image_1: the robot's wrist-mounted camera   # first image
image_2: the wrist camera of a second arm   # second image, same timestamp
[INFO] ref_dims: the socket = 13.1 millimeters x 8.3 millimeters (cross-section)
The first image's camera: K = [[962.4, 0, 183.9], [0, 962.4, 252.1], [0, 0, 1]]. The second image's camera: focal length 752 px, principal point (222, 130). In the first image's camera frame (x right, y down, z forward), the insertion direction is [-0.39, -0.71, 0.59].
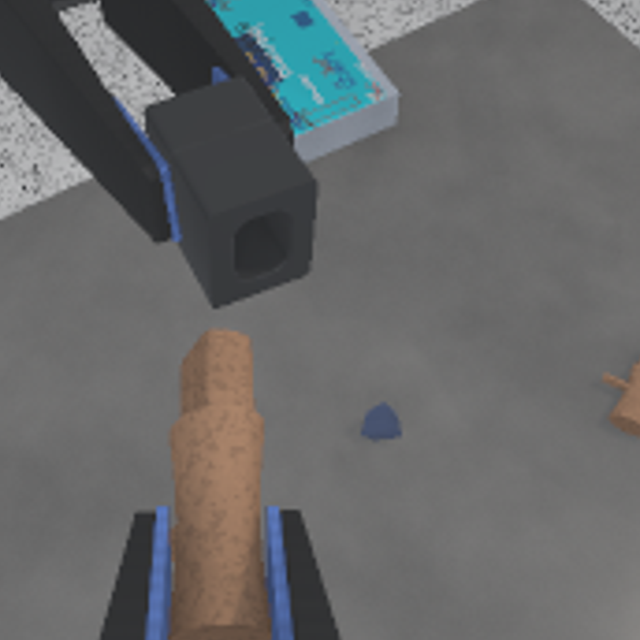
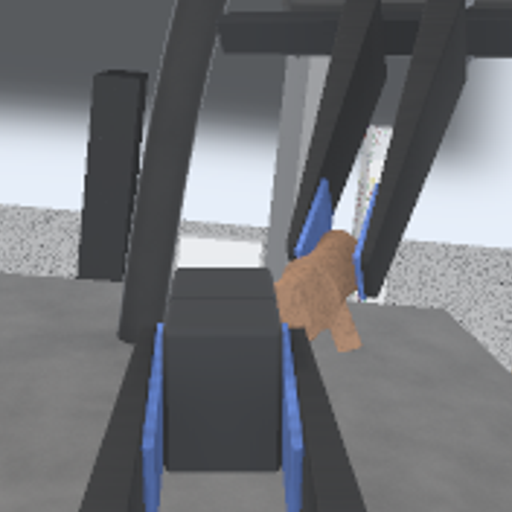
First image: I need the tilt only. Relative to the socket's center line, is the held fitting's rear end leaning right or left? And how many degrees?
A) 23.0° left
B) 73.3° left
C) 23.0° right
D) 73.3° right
A

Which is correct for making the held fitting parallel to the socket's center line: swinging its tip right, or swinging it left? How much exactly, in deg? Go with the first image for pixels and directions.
Left, 23.0°

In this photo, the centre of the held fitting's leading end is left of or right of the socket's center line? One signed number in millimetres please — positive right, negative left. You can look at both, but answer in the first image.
-12.5

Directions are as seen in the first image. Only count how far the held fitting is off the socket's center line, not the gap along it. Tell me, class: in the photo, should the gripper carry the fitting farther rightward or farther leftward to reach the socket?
It should carry it farther rightward.

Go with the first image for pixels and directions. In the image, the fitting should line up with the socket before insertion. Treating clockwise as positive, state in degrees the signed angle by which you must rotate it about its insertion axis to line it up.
-22.8°

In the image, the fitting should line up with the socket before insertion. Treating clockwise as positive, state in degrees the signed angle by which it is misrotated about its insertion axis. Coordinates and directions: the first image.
+22.8°

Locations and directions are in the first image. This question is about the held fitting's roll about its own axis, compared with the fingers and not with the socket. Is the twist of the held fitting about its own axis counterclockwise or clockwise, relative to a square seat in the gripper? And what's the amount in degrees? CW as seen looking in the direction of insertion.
Clockwise, 22.7°
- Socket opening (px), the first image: (262, 247)
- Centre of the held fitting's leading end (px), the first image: (215, 351)
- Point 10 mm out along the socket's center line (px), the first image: (295, 300)
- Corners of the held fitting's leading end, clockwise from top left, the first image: (208, 326), (254, 335), (221, 374), (178, 366)
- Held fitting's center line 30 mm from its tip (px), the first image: (218, 582)
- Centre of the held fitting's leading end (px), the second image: (291, 313)
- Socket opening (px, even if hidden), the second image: (222, 328)
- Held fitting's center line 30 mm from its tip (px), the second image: (334, 268)
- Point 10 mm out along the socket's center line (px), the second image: (222, 304)
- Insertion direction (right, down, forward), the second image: [0.00, 0.16, -0.99]
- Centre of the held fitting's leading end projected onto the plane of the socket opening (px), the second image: (297, 341)
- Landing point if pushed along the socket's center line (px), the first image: (181, 287)

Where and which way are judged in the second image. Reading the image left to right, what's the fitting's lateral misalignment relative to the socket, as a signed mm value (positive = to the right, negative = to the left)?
+12.0 mm

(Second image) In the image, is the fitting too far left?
No
